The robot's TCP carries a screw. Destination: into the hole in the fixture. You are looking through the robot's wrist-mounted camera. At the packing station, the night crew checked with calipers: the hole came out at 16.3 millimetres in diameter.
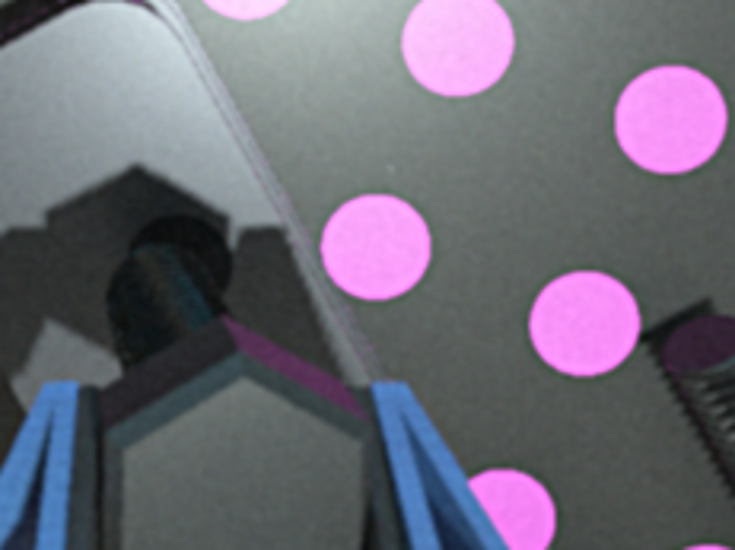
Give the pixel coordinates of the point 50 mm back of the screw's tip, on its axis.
(221, 460)

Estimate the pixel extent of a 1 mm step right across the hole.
6.6

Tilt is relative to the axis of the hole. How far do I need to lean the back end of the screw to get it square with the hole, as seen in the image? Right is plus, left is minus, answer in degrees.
-7°

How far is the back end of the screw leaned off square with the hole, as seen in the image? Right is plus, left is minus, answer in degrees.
7°

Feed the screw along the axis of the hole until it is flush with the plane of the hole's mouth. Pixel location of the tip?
(158, 271)

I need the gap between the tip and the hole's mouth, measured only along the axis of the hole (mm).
9 mm

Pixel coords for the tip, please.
(158, 296)

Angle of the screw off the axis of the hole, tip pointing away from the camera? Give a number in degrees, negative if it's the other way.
5

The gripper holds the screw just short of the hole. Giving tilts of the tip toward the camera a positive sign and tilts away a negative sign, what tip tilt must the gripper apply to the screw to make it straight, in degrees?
+5°

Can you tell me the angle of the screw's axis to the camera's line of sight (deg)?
20 deg

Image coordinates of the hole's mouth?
(179, 266)
